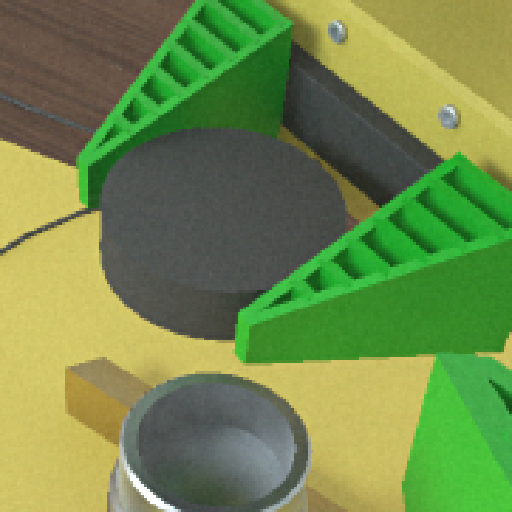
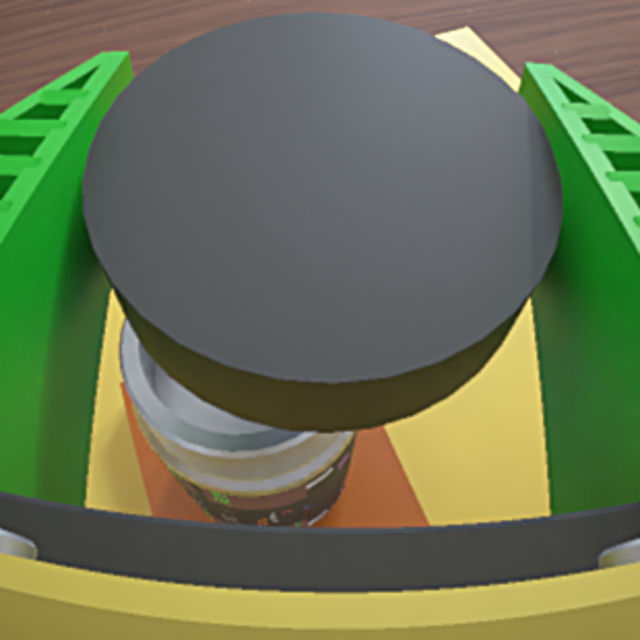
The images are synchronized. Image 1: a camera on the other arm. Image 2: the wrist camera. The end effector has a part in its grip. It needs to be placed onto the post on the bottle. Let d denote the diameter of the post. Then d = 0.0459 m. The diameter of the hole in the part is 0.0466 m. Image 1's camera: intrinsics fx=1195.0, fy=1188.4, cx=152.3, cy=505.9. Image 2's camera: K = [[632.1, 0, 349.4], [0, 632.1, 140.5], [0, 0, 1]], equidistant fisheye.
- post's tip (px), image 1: (216, 442)
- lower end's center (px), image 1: (217, 256)
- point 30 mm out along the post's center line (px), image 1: (228, 356)
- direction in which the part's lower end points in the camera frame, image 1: [-0.05, 0.58, 0.81]
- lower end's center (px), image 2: (321, 231)
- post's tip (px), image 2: (237, 338)
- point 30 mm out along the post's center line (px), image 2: (219, 247)
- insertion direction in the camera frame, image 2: [-0.06, 0.69, 0.72]
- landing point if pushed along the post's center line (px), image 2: (316, 374)
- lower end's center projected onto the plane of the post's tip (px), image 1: (200, 391)
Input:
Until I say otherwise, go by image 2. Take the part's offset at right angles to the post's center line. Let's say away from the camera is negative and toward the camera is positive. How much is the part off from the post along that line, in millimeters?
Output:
+8.8 mm
